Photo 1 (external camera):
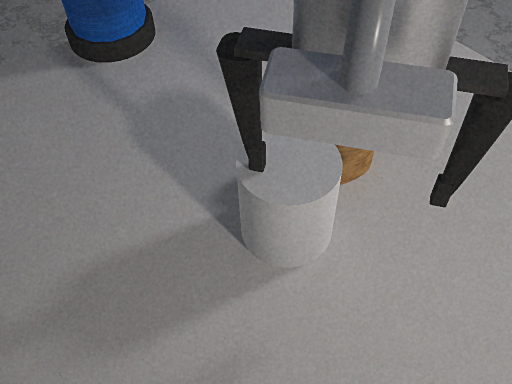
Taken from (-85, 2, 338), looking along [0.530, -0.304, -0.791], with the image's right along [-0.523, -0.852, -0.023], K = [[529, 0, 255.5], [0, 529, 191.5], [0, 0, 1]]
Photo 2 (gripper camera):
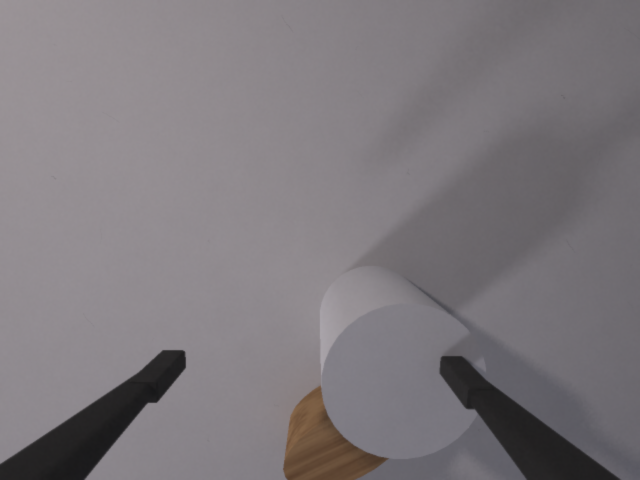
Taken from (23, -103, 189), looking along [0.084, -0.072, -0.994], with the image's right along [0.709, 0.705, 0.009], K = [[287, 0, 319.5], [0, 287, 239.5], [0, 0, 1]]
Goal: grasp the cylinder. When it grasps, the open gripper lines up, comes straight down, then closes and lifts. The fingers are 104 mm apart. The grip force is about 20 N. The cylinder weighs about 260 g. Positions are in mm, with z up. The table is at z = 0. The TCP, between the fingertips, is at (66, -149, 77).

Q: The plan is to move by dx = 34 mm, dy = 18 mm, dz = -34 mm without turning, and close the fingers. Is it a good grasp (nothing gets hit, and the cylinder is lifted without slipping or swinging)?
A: Yes

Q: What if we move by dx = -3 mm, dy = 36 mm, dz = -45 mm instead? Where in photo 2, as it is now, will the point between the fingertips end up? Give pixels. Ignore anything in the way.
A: (356, 271)

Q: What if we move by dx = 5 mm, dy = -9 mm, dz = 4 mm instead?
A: (307, 390)

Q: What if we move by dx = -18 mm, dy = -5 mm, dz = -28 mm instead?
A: (281, 314)
